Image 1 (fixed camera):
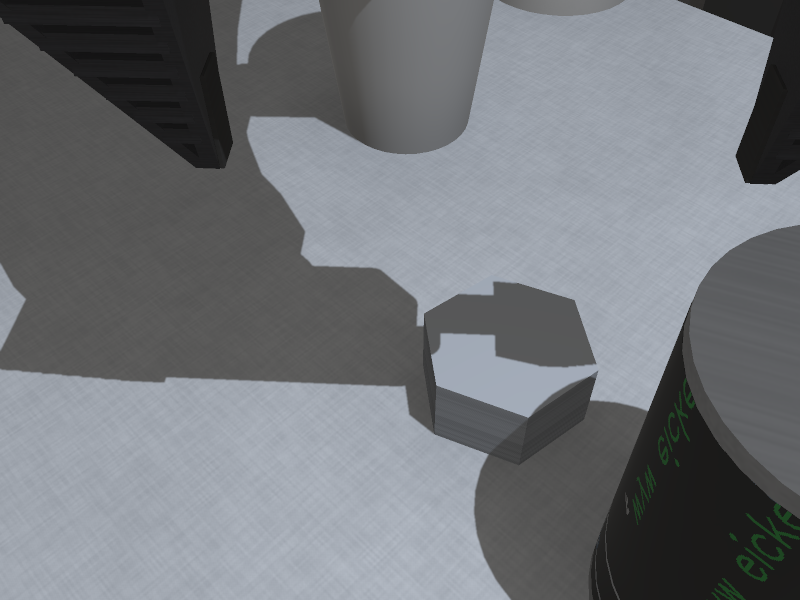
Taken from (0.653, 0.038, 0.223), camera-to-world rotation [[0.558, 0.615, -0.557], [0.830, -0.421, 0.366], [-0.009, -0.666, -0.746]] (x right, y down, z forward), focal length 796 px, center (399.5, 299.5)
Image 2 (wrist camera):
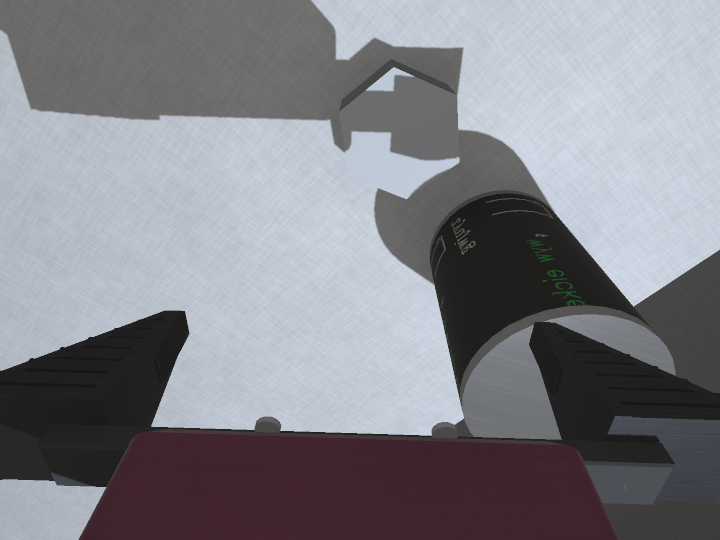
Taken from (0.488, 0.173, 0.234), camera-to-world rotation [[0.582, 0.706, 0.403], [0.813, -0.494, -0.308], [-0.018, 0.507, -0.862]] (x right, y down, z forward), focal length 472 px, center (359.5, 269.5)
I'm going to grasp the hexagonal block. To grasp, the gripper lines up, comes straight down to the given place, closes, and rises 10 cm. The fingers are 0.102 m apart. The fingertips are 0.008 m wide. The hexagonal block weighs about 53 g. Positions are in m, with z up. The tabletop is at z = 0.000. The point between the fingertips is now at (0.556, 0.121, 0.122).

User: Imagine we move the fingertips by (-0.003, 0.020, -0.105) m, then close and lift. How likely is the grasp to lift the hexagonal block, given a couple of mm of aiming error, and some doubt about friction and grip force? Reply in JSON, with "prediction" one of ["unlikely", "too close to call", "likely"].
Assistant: {"prediction": "too close to call"}
